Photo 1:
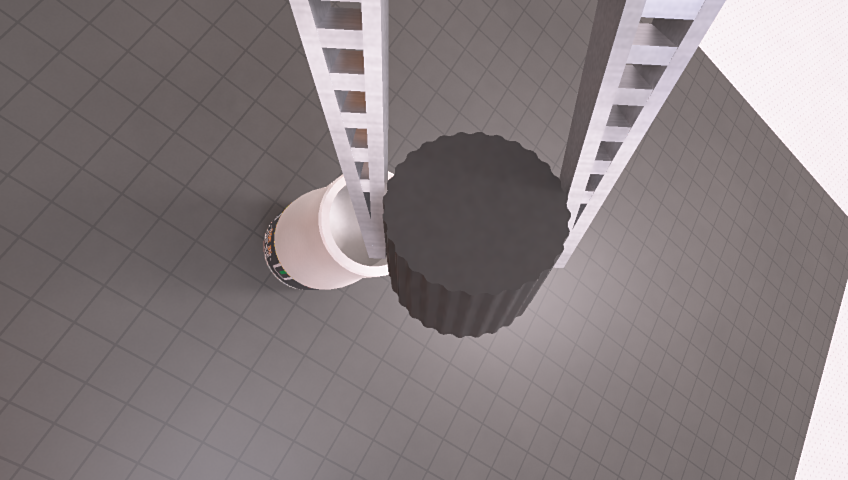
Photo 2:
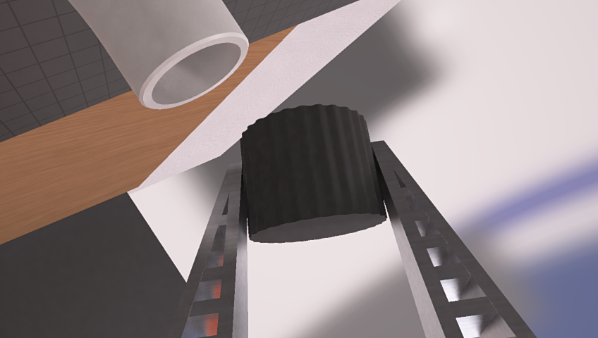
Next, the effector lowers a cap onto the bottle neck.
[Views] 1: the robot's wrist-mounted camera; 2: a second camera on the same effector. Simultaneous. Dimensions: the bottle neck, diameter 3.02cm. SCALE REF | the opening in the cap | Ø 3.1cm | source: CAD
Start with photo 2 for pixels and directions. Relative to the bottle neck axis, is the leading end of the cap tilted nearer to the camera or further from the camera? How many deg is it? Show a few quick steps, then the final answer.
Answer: If it were straight, the cap would be seen about 86° from end-on
It's seen about 66° from end-on
Its back end leans 86 - 66 = 20° nearer to the camera, so its leading end points further from the camera
Final answer: further, 20°
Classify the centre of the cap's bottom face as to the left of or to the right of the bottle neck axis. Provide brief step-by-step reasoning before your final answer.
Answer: Leading end at (303, 136), bottle neck at (198, 75)
Gap along the axis ≈ 26.0 mm
Pushed straight on, it lands at (252, 59)
Its miss has a component of 54.0 px to the right
Scale that way ≈ 3.8 px/mm
Offset = 54.0 / 3.8 = 14.2 mm
Final answer: right
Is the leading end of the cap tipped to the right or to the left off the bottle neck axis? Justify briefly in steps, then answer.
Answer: Leading end at (303, 136)
20 mm back along its center line: (314, 205)
If it were straight, that would be at (342, 196)
The difference has a component of 29.9 px to the left
At about 3.7 px/mm, that's 29.9 / 3.7 = 8.1 mm
Its back end leans asin(8.1 / 20) = 24° that way, so its leading end points to the right
Final answer: right
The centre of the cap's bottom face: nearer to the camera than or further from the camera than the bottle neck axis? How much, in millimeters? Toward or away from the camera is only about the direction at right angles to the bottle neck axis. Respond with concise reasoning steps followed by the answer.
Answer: Photo 2: leading end at (303, 136), bottle neck at (198, 75)
Photo 1: leading end at (463, 264), bottle neck at (373, 221)
Let g be the gap along the axis, d the offset away from photo 2's camera, and s the offset to the right in photo 2
s ≈ 14.2 mm
In photo 2 it looks 27.9 mm out along the axis: 0.93 g + 0.36 d - 0.03 s = 27.9
In photo 1 it looks 17.0 mm across the axis (down is positive): 0.87 d + 0.49 s = 17.0
Solving: g = 26.0 mm, d = 11.5 mm
Final answer: further, 11.5 mm
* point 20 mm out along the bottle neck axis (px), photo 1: (402, 210)
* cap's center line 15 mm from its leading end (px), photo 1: (470, 235)
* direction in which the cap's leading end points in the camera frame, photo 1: [-0.02, 0.45, 0.89]
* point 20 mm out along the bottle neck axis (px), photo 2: (242, 143)
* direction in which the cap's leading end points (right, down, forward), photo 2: [-0.14, -0.94, 0.32]
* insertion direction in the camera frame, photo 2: [-0.55, -0.83, 0.01]
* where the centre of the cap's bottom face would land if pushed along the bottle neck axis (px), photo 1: (417, 269)
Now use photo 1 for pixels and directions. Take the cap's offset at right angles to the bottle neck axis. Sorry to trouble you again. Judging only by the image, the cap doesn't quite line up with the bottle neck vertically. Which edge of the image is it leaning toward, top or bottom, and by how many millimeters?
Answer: Bottom, 15.6 mm
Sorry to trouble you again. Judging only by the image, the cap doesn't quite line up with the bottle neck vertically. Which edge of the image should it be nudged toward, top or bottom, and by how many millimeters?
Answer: Top, 15.6 mm
